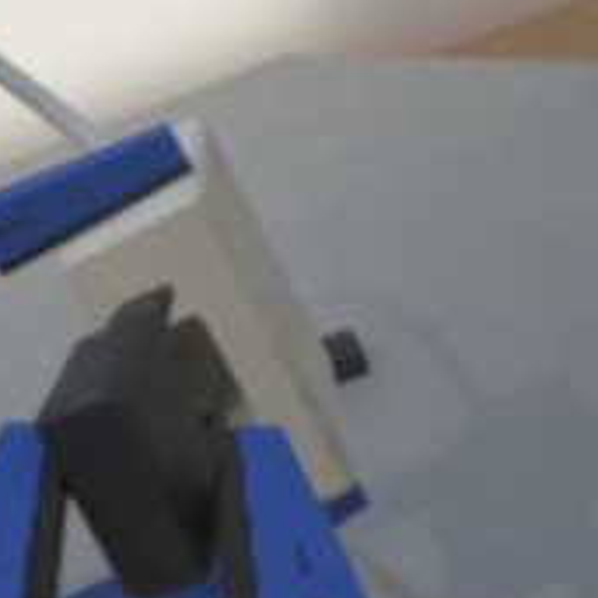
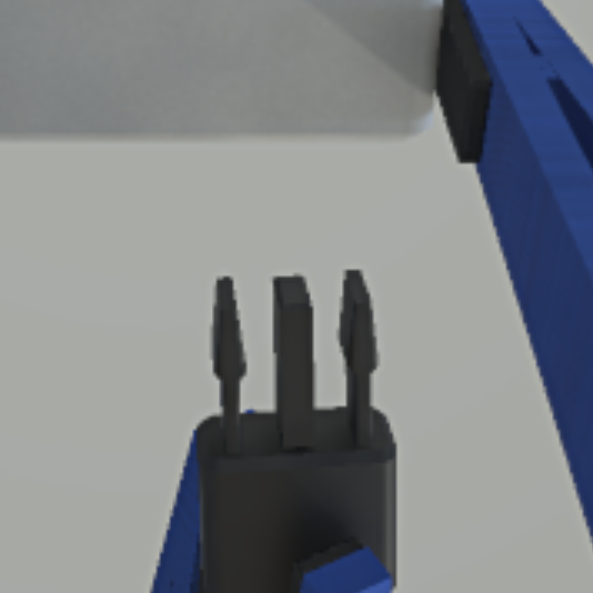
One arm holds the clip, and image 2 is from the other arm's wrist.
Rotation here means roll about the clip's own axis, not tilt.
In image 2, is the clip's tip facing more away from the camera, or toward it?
toward
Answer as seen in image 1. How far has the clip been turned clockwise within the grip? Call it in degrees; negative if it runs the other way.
-27
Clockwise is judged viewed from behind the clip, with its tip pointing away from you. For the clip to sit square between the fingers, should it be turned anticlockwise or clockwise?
clockwise
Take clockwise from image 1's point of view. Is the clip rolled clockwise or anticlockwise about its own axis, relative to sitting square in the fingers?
anticlockwise
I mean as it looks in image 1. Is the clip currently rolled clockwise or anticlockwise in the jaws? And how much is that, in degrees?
anticlockwise, 27°
